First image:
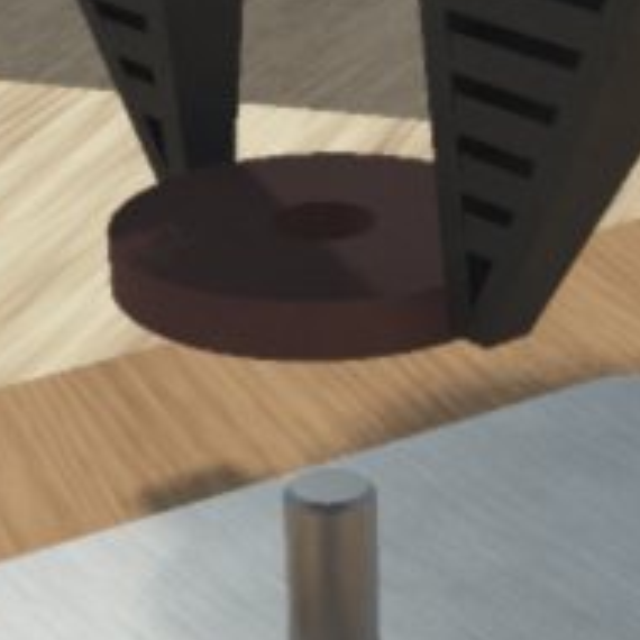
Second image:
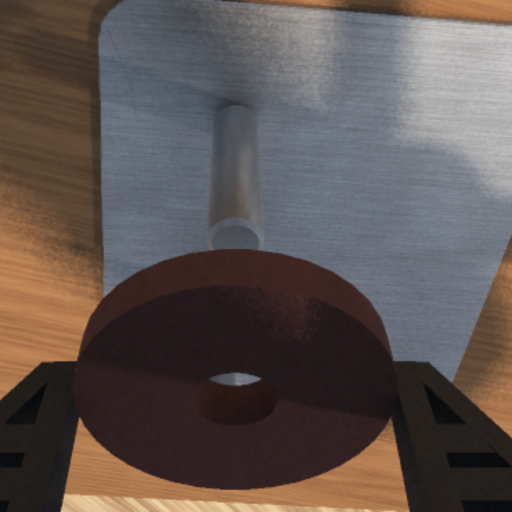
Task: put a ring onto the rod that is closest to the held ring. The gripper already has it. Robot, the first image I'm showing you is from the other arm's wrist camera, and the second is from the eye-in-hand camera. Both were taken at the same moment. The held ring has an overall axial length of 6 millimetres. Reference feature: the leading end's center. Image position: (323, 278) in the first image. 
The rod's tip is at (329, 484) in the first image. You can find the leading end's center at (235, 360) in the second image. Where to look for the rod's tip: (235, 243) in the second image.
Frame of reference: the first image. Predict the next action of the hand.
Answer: It's lined up and straight, so push it straight on.
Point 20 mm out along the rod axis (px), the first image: (324, 295)
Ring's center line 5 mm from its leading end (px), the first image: (322, 228)
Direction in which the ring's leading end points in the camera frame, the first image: [-0.01, 0.92, 0.38]
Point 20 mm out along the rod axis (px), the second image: (235, 349)
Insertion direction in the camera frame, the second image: [0.00, -0.51, 0.86]
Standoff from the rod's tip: 21.7 mm
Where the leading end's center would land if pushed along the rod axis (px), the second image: (235, 243)
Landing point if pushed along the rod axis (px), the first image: (329, 484)
